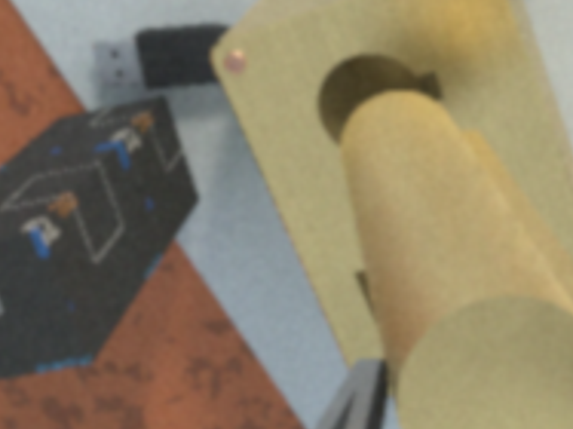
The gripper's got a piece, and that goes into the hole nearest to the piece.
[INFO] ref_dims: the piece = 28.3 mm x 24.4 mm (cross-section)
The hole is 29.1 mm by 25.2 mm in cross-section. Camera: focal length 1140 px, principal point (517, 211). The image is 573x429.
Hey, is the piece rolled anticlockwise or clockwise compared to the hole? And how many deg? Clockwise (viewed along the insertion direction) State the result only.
clockwise, 17.8°
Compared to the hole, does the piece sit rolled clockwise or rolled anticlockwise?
clockwise
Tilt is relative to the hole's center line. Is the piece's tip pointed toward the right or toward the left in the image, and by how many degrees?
Toward the left, 8.8°
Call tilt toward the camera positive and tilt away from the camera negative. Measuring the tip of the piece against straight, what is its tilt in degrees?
-7.9°
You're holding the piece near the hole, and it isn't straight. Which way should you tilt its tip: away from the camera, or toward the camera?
toward
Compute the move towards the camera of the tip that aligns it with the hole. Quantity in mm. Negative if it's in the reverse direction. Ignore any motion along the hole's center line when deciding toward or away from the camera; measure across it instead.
-3.0
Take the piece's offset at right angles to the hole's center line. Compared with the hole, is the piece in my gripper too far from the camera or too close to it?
It's too close to the camera.
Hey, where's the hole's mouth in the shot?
(372, 106)
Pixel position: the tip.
(400, 149)
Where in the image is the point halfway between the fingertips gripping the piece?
(511, 374)
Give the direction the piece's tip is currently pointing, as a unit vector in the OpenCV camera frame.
[-0.20, -0.30, 0.93]
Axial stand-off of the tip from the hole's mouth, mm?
30.6 mm
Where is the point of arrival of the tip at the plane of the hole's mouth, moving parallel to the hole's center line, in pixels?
(411, 105)
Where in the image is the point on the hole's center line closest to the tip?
(356, 151)
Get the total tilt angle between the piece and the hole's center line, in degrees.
11.8°
